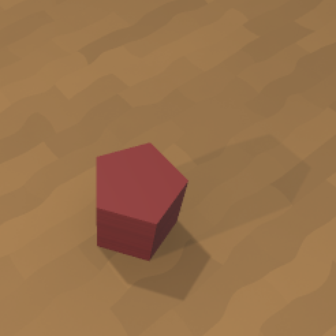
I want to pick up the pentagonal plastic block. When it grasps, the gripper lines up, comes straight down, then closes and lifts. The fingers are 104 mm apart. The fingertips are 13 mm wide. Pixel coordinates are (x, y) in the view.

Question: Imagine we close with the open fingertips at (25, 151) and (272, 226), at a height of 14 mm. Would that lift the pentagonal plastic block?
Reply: Yes.
